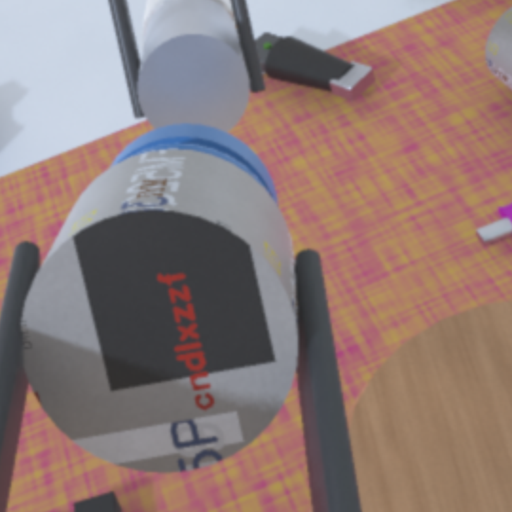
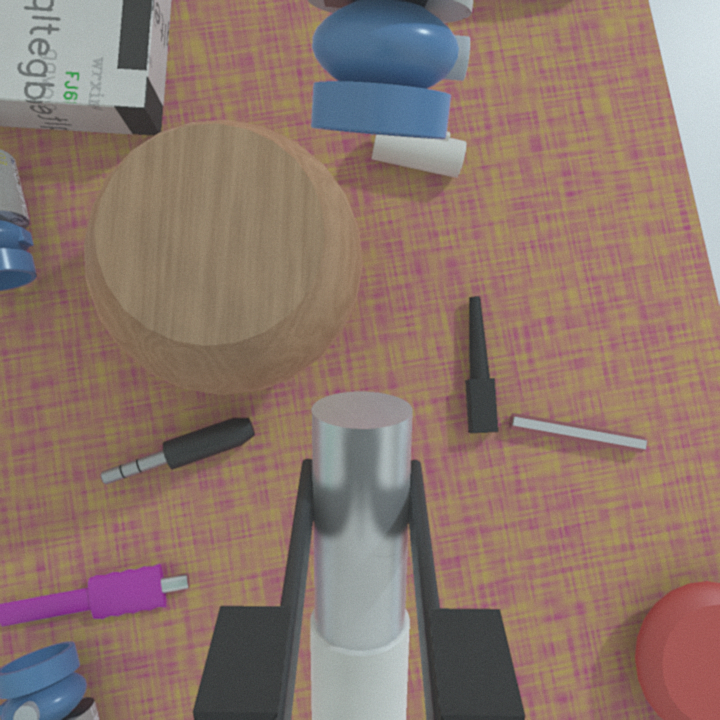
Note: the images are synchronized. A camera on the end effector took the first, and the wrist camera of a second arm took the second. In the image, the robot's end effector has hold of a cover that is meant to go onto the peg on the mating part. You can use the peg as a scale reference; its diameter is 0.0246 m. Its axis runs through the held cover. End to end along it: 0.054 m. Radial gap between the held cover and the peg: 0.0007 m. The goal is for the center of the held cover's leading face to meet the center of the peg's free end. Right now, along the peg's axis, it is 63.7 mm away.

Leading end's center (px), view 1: (188, 210)
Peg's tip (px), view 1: (193, 89)
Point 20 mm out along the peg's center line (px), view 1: (194, 110)
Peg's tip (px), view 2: (362, 408)
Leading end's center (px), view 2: (378, 133)
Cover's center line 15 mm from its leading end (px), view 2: (384, 60)
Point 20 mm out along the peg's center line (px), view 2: (362, 329)
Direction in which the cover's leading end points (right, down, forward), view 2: [-0.08, 0.94, 0.32]
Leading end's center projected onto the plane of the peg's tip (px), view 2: (373, 399)
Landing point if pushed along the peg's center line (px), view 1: (186, 119)

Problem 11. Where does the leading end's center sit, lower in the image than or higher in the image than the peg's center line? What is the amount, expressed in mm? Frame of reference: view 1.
6.9 mm lower

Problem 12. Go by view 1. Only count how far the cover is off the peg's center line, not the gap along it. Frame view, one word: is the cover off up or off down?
down

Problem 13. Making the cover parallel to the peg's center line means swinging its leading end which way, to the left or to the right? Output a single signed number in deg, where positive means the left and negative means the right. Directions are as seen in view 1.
4

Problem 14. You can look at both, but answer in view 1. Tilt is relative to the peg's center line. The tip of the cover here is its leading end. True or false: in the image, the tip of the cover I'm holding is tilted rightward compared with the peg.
True

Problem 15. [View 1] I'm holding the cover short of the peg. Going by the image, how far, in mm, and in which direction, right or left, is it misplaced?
1.5 mm, left

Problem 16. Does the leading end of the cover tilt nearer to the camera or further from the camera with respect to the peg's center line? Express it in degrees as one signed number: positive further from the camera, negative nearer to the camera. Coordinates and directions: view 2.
1
